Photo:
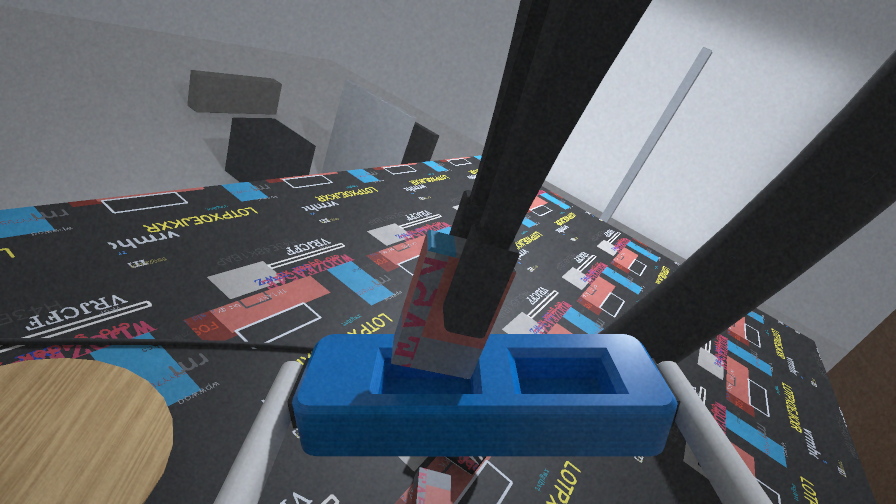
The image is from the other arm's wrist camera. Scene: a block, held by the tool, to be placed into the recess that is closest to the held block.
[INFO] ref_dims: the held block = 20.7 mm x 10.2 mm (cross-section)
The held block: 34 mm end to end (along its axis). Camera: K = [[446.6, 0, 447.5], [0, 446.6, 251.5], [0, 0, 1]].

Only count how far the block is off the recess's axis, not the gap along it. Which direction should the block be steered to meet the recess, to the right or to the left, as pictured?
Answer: It should be steered to the left.

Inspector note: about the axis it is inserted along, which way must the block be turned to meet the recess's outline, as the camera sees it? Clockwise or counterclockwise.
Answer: clockwise

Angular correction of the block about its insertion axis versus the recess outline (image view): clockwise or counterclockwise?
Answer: clockwise

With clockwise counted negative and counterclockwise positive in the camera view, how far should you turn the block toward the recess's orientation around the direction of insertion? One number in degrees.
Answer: -3°

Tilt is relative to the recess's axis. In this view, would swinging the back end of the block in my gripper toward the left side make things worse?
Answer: No

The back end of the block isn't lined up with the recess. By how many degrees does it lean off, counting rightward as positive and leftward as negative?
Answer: +17°

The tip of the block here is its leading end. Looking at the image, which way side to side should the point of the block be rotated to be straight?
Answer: Right
